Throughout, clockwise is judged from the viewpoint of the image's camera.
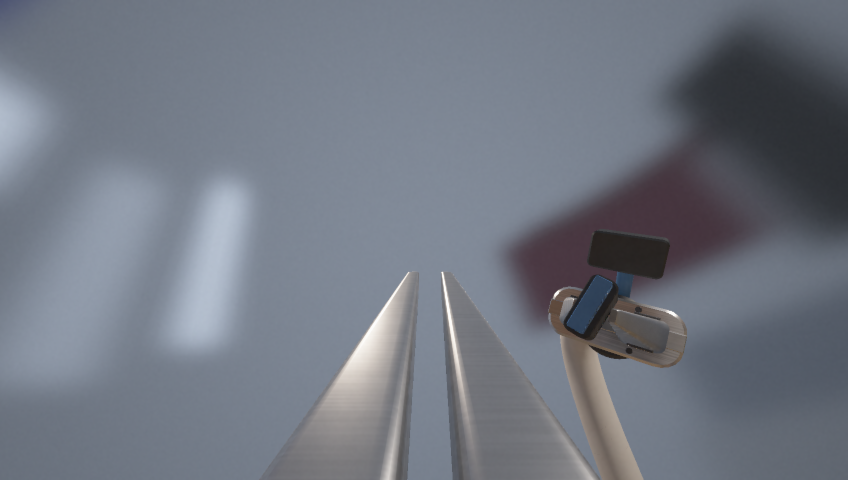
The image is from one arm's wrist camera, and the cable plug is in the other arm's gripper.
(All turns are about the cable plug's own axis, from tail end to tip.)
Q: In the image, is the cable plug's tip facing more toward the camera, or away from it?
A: Toward

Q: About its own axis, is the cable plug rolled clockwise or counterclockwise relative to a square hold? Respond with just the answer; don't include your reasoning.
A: Clockwise
